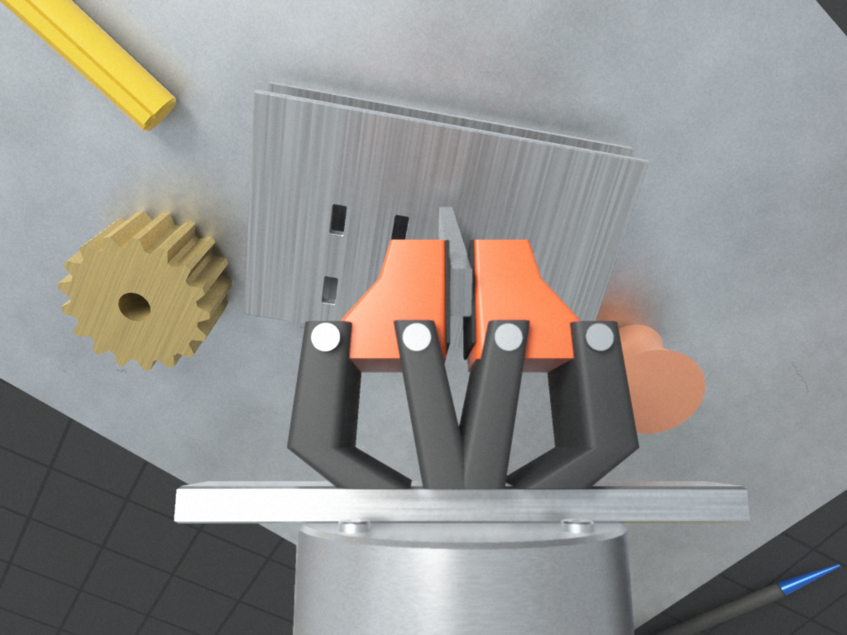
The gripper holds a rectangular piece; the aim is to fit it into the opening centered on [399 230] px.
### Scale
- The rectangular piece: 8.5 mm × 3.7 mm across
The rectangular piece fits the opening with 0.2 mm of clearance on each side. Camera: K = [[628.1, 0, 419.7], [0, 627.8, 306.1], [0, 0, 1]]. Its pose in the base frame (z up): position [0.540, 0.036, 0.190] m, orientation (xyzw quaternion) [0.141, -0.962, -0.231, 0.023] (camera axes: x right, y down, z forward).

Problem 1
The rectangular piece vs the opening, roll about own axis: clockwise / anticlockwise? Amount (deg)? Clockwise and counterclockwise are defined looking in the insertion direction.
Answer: 10° anticlockwise
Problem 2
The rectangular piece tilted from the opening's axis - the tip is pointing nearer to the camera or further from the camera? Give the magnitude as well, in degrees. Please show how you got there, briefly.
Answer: If it were straight, the rectangular piece would be seen about 19° from end-on
It's seen about 10° from end-on
Its back end leans 19 - 10 = 9° nearer to the camera, so its tip points further from the camera
=> 9° further
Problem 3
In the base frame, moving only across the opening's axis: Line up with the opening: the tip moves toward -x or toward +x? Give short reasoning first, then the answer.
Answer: Move to the right ≈ -12.7 mm, along [-0.97, -0.23, 0.00]
Move further from the camera ≈ 5.5 mm, along [-0.23, 0.97, 0.00]
x: -12.7 × -0.97 + 5.5 × -0.23 = 11.1 mm
=> +x
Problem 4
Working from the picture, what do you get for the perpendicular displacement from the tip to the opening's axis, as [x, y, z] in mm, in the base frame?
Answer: [11.1, 8.3, 0.0]
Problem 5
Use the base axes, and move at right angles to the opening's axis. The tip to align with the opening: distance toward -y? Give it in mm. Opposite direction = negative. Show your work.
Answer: Move to the right ≈ -12.7 mm, along [-0.97, -0.23, 0.00]
Move further from the camera ≈ 5.5 mm, along [-0.23, 0.97, 0.00]
y: -12.7 × -0.23 + 5.5 × 0.97 = 8.3 mm
=> -8.3
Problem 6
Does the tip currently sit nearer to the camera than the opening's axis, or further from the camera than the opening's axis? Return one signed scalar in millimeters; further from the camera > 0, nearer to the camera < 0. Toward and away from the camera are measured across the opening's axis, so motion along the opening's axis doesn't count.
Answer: -5.5
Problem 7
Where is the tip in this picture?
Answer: (445, 222)
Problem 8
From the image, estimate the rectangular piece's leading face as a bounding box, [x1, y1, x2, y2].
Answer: [438, 207, 452, 237]
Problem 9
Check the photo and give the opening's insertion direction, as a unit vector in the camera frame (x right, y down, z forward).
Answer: [0.02, -0.45, 0.89]
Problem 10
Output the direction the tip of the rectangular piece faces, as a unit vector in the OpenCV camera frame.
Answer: [0.00, -0.30, 0.95]
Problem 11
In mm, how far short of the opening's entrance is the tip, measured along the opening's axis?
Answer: 6.7 mm
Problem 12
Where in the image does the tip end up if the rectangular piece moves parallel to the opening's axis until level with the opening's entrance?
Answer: (445, 214)
